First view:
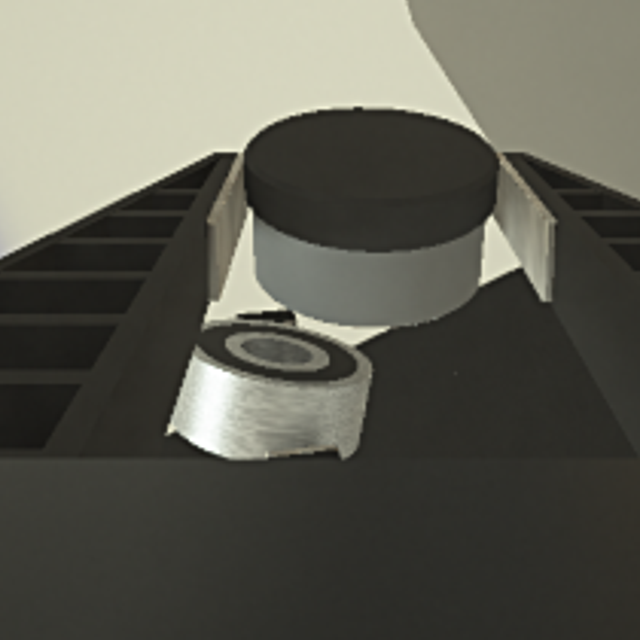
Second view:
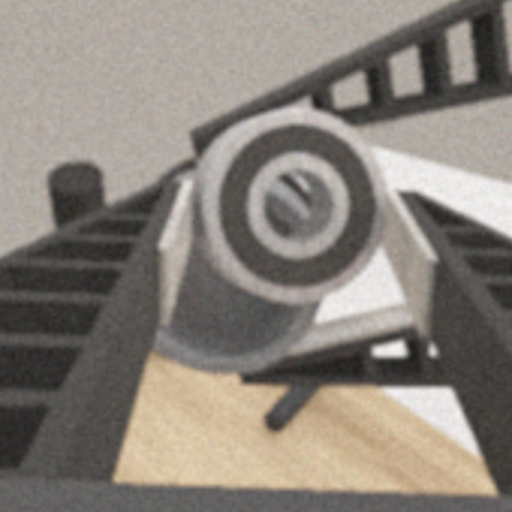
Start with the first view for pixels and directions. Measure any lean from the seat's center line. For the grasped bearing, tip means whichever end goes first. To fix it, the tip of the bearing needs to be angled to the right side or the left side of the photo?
It needs to be angled to the left side.
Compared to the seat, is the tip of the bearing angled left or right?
Right.
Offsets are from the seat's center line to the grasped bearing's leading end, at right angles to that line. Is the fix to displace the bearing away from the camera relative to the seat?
Yes
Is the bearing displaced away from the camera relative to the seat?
No
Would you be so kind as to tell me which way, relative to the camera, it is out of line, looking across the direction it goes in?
Toward the camera
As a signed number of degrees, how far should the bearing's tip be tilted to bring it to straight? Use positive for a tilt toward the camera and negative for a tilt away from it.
+16°
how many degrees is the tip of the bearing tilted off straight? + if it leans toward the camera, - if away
-16°
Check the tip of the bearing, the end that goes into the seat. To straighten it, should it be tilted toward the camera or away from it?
Toward the camera
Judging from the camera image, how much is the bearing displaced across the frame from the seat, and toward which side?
15.8 mm toward the left
